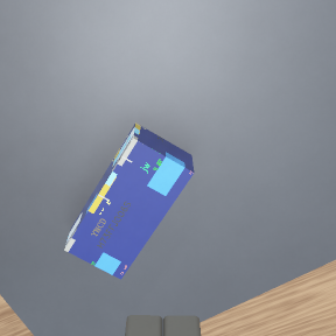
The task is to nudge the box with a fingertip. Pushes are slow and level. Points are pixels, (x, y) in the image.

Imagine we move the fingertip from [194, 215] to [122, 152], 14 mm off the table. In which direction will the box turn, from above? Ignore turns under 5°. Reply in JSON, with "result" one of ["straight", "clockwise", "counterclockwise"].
{"result": "counterclockwise"}
